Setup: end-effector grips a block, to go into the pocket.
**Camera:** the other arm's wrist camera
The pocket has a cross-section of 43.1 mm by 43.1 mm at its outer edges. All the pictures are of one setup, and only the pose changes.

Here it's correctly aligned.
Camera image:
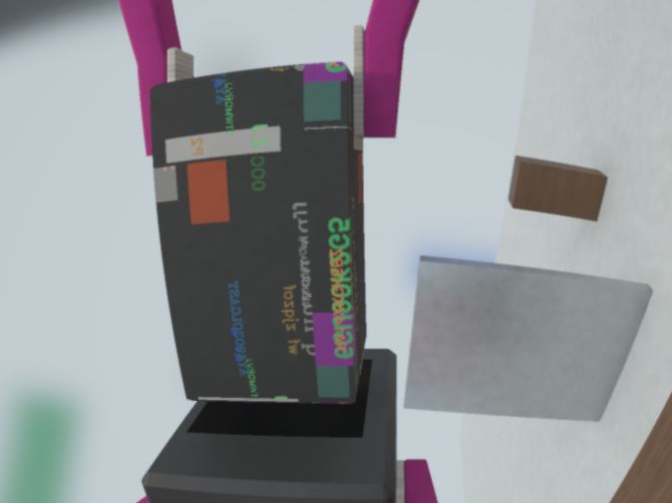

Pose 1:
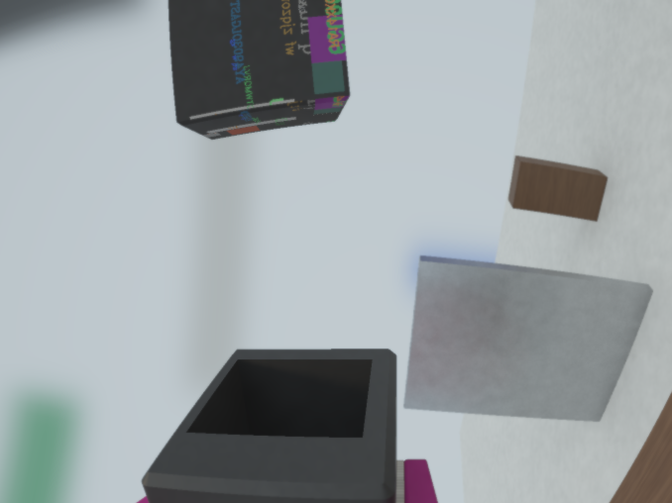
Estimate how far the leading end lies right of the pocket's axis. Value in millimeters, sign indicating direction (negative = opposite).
0
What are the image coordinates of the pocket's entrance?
(288, 392)
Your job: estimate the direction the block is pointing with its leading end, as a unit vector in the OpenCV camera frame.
[0.09, 0.92, 0.37]

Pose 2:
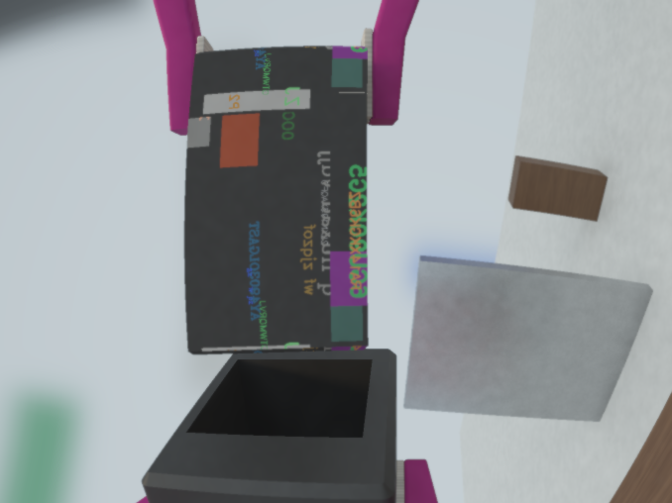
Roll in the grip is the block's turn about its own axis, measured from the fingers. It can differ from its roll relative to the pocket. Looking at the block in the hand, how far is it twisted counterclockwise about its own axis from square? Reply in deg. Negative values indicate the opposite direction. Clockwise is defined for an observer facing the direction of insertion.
0
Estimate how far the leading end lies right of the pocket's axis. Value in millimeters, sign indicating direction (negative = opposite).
0
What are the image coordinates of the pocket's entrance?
(288, 392)
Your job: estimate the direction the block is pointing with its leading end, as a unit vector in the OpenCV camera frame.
[0.01, 0.99, 0.15]

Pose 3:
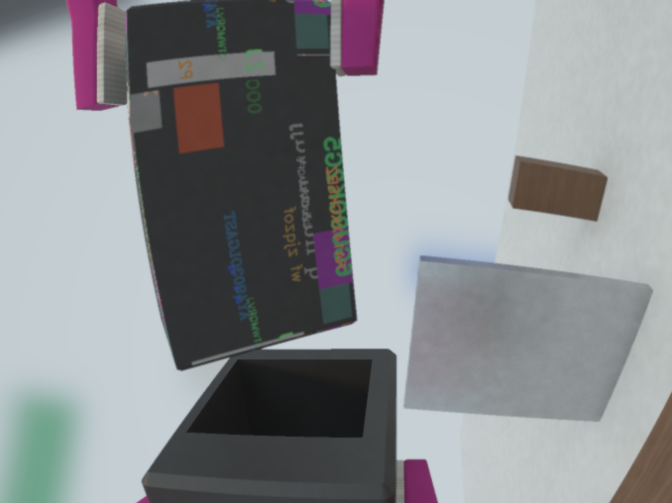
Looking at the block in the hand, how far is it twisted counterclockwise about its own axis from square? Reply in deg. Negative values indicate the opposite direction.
32
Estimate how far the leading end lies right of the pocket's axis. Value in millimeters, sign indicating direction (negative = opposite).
-8
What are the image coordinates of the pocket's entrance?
(288, 392)
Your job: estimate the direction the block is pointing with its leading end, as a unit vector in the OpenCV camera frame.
[0.06, 0.91, 0.40]

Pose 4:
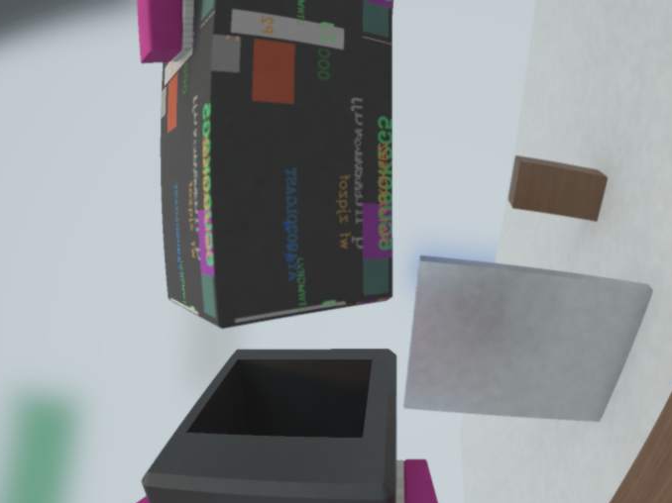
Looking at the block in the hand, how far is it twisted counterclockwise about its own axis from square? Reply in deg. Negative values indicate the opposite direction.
0
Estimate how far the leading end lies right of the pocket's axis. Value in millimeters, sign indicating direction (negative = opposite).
-2
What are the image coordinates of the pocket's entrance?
(288, 392)
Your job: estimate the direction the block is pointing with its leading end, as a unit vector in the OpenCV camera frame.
[0.00, 0.95, 0.30]

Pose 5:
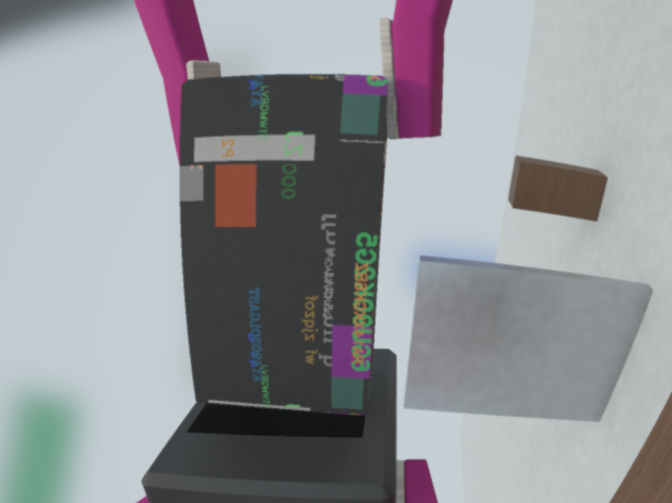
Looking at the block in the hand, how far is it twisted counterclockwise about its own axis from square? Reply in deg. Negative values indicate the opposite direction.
17
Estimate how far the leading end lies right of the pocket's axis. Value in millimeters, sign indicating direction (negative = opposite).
2
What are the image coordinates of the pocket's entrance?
(288, 392)
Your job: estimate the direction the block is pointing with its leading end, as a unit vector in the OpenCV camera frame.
[-0.07, 0.91, 0.40]

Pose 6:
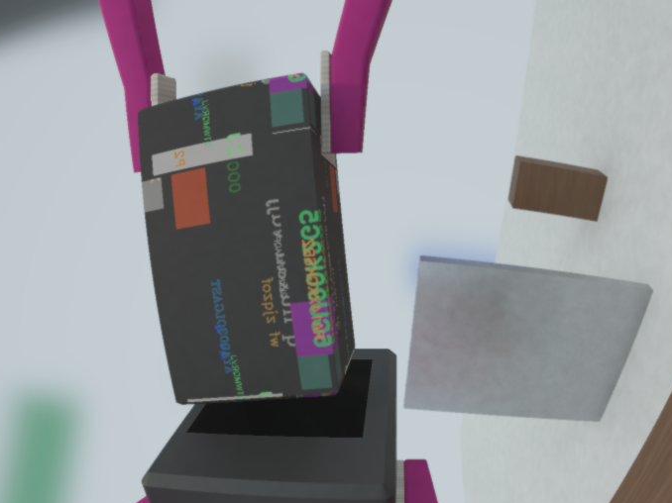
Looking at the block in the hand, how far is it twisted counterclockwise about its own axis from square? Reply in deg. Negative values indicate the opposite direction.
0
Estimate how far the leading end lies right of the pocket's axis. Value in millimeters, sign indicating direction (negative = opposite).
-3
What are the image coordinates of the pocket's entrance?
(288, 392)
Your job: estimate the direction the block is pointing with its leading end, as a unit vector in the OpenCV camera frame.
[0.09, 0.96, 0.27]

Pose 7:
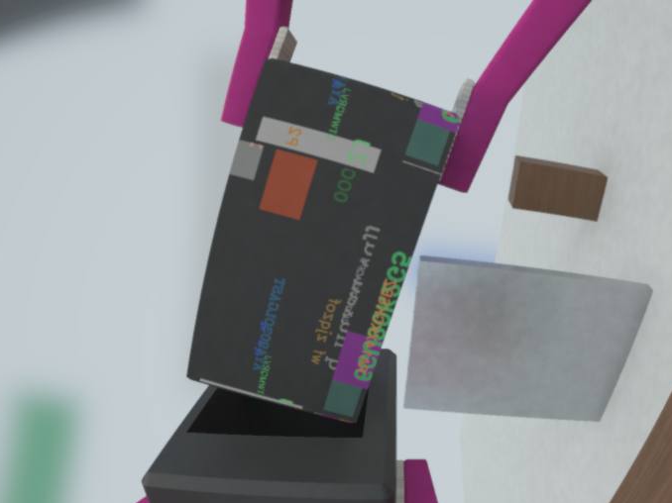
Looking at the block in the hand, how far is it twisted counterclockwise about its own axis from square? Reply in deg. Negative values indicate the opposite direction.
5
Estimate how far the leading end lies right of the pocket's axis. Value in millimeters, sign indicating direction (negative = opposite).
-1
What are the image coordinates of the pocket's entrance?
(288, 392)
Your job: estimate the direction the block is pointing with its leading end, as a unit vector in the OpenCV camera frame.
[-0.32, 0.89, 0.32]
